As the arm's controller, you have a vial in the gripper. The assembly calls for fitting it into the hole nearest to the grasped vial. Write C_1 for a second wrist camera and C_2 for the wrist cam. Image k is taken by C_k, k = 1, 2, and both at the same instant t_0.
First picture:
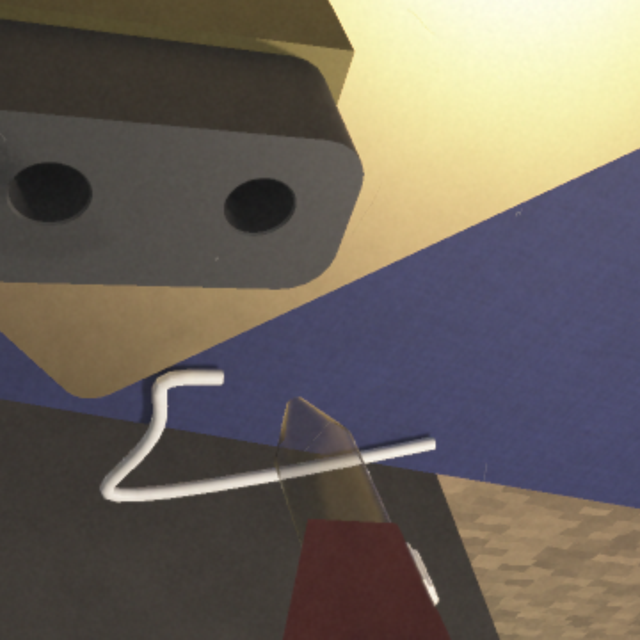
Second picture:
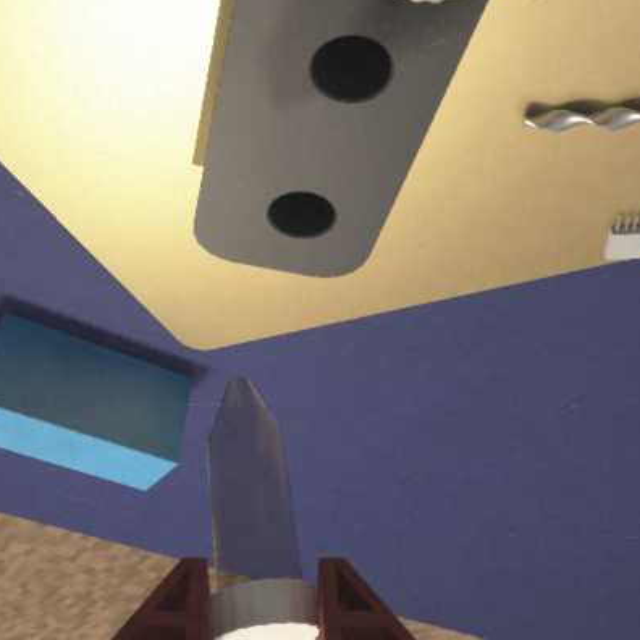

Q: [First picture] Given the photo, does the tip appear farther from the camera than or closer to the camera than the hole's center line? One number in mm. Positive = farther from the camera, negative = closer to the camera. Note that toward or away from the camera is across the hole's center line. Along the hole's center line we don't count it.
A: 8.8

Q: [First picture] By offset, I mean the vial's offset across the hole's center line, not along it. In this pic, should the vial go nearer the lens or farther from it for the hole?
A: Nearer

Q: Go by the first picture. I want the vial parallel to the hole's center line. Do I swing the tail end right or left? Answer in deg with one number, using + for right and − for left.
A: -4

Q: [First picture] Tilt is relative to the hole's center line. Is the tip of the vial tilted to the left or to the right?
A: The tip is tilted to the left.

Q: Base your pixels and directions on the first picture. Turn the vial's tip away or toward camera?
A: toward

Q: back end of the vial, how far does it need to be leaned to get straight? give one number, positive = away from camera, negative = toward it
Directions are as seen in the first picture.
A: +10°

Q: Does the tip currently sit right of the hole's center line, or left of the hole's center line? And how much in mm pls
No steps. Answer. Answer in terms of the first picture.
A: Left, 3.4 mm
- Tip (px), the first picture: (295, 404)
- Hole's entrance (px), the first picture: (259, 207)
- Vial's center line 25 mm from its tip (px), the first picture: (337, 511)
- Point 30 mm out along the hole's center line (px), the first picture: (290, 314)
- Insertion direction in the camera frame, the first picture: [-0.25, -0.64, 0.72]
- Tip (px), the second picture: (238, 380)
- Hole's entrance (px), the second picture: (301, 215)
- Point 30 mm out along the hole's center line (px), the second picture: (293, 330)
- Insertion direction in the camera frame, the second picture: [0.08, -0.77, 0.63]
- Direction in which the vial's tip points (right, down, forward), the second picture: [-0.11, -0.79, 0.61]
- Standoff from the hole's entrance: 42.8 mm
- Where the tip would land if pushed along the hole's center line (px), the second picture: (258, 209)
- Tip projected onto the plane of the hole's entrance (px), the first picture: (251, 242)
